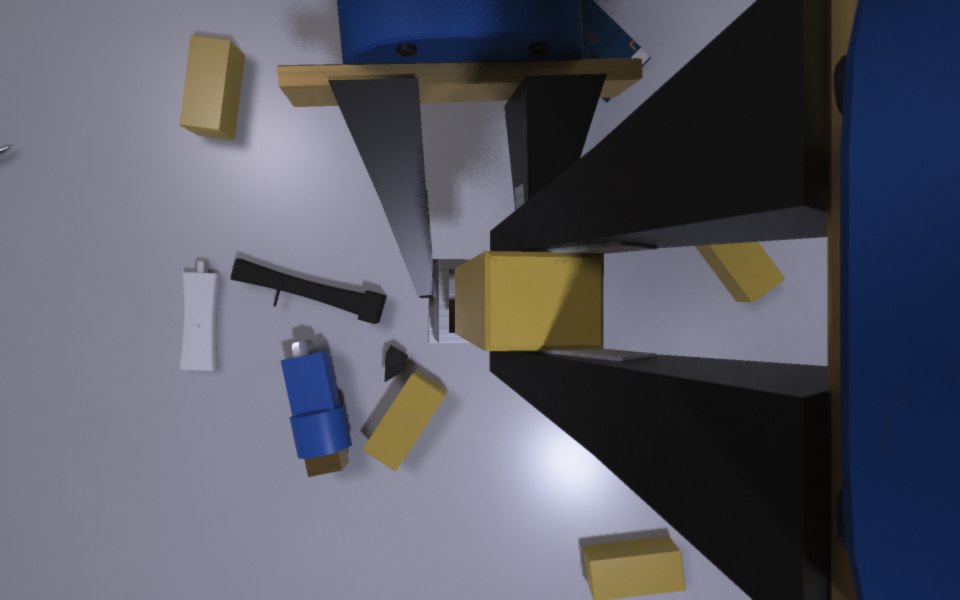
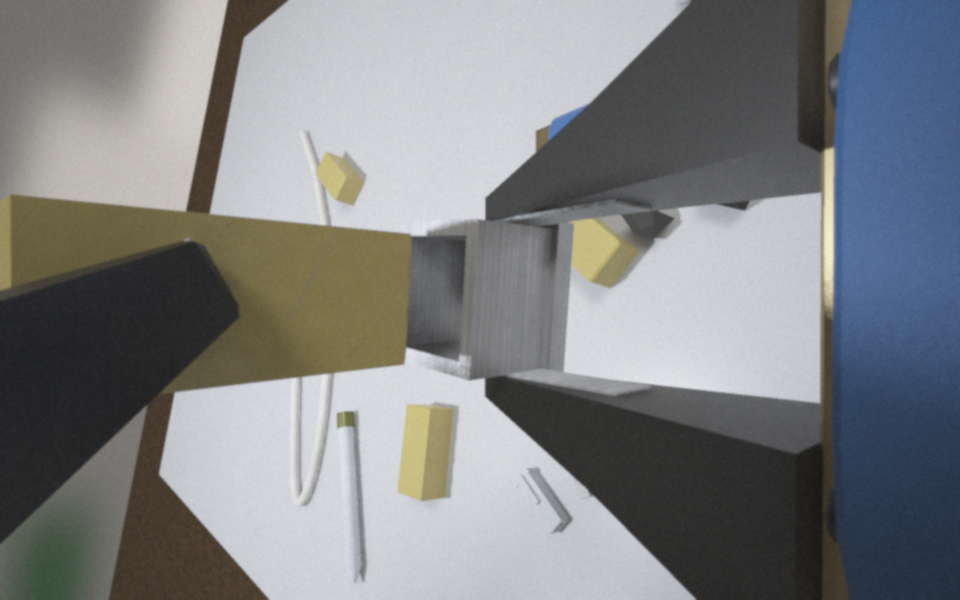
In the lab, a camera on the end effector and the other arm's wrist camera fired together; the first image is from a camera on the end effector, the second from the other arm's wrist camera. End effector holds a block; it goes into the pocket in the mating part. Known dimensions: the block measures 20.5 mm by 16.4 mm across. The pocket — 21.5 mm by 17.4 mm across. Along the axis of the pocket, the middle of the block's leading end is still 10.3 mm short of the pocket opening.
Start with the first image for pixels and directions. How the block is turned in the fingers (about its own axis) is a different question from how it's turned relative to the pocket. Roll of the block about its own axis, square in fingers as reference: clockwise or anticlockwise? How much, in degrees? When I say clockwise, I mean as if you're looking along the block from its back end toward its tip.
0°
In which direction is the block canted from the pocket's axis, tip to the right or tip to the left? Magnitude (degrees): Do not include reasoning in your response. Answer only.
0°
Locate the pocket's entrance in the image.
(487, 301)
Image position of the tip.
(494, 301)
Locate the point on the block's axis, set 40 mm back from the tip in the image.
(535, 301)
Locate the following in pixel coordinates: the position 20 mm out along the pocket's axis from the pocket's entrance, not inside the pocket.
(502, 301)
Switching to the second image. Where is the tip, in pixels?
(382, 295)
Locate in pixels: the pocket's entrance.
(430, 295)
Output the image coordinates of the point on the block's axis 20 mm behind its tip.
(262, 295)
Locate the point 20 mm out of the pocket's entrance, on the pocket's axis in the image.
(329, 295)
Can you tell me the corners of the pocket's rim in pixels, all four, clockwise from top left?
(404, 235), (466, 235), (459, 362), (399, 346)
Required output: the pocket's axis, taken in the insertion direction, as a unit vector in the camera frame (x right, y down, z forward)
[0.71, -0.01, 0.70]
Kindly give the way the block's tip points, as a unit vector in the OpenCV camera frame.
[0.71, -0.01, 0.70]
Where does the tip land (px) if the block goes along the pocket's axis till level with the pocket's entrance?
(430, 295)
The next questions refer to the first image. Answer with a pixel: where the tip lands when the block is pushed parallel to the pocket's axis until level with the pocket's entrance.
(487, 301)
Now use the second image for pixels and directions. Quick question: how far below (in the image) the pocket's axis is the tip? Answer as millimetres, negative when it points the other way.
0
